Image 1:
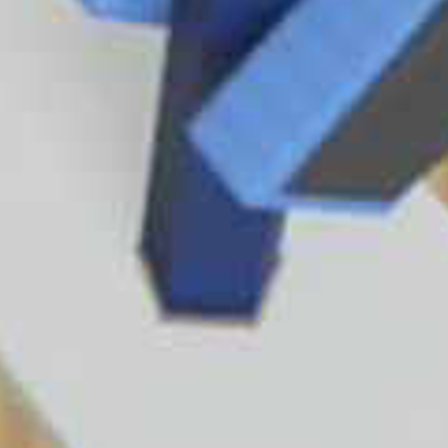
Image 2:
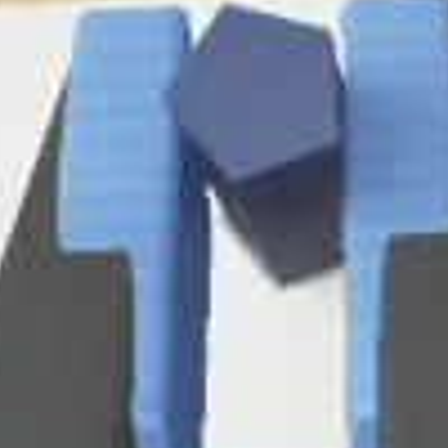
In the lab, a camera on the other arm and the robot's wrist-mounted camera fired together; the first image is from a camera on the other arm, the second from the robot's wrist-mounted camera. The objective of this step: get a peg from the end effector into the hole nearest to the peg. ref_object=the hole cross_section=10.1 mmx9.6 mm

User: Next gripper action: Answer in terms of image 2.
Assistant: It's lined up and straight, so slide it straight in.
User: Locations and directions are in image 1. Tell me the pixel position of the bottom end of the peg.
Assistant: (209, 264)
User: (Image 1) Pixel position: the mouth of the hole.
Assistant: (208, 266)
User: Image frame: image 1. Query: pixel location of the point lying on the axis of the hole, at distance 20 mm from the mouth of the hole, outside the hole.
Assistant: (237, 106)
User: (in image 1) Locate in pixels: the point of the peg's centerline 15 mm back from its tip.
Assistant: (229, 146)
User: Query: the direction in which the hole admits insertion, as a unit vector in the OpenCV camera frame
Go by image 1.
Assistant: [-0.04, 0.55, 0.83]
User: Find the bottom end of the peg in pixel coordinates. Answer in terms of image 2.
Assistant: (301, 215)
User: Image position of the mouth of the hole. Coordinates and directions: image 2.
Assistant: (301, 214)
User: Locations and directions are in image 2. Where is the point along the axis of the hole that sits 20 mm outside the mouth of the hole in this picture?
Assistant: (285, 175)
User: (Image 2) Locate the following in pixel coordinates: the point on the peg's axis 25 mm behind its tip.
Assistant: (282, 161)
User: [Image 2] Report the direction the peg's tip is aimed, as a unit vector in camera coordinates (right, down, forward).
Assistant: [0.04, 0.14, 0.99]
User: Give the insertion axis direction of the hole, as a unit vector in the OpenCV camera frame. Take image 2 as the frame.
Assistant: [0.04, 0.13, 0.99]
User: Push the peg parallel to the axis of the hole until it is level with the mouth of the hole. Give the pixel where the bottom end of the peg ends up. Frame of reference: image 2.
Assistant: (301, 215)
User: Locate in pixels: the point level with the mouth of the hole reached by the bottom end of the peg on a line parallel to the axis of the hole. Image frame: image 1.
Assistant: (209, 265)
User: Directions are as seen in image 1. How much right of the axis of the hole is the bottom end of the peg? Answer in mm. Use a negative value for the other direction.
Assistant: 0.1
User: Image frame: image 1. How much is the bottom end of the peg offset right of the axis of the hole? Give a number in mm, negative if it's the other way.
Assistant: 0.1
